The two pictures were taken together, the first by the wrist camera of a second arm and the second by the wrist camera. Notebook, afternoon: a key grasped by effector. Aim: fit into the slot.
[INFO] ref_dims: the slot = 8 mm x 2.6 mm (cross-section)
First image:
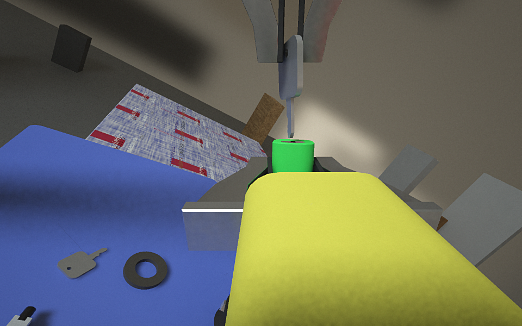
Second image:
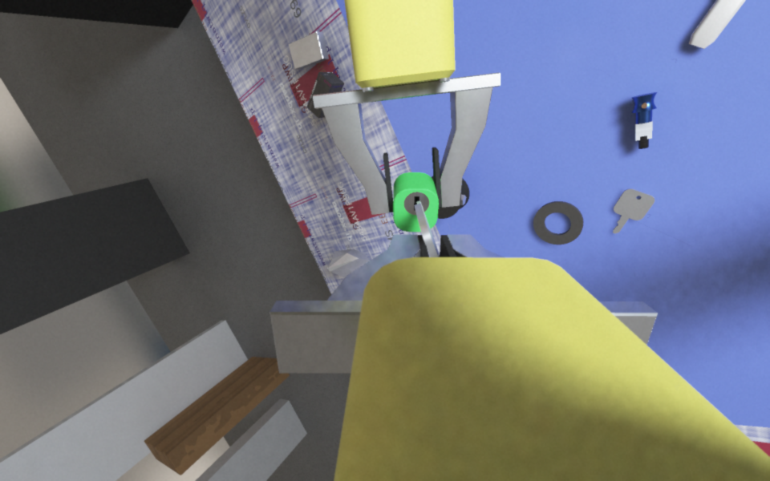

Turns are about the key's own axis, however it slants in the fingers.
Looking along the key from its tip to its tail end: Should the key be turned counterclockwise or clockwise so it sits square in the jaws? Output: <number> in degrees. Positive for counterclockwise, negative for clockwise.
20.6
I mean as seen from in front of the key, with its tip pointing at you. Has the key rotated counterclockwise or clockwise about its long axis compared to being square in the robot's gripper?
clockwise
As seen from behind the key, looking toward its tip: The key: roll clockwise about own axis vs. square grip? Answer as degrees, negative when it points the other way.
-20.6
